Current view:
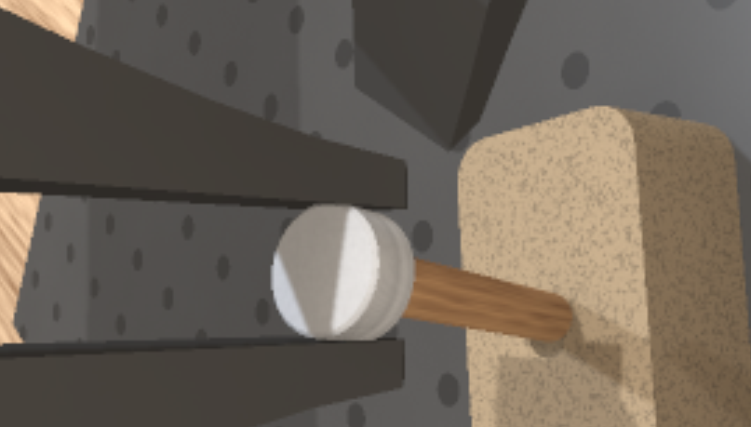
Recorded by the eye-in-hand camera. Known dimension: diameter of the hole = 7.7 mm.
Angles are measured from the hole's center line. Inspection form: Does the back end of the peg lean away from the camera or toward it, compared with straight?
The back end leans 15° toward the camera.
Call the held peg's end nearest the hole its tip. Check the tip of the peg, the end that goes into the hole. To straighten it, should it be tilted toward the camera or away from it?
Toward the camera
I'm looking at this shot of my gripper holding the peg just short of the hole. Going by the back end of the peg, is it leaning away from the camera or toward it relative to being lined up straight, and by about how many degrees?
Toward the camera, 15°
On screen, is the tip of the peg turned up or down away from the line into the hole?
down
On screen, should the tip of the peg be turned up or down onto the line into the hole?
up
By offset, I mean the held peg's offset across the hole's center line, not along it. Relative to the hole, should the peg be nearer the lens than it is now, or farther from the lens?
Farther
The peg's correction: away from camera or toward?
Away from the camera.
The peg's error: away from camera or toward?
Toward the camera.
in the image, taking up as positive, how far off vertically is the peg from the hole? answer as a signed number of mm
+2 mm
